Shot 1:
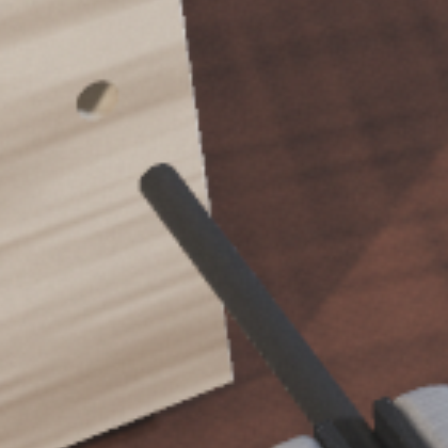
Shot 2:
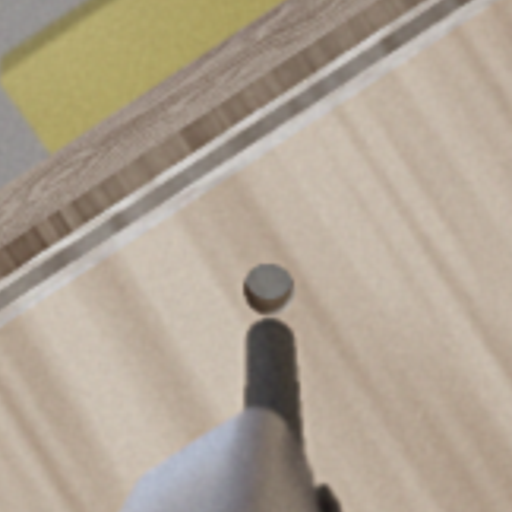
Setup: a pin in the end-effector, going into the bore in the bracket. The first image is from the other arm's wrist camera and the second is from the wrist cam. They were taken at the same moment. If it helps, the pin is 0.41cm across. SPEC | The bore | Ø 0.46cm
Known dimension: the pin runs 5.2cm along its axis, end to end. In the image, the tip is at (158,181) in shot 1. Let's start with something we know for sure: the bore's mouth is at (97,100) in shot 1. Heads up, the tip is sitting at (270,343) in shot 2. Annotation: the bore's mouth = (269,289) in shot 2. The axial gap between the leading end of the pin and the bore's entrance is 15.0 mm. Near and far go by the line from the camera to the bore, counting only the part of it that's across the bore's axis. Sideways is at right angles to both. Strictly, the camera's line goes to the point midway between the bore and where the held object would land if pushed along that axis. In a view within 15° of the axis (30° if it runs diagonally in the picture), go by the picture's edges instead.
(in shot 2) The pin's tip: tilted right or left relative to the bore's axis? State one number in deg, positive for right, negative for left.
0
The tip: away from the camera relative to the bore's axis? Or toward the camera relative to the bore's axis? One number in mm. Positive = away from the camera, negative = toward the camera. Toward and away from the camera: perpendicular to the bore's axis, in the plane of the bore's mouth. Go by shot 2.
0.0
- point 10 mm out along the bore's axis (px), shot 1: (137,153)
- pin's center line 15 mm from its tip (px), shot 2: (272,411)
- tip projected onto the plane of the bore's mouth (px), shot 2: (268,289)
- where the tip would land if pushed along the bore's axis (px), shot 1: (97,100)
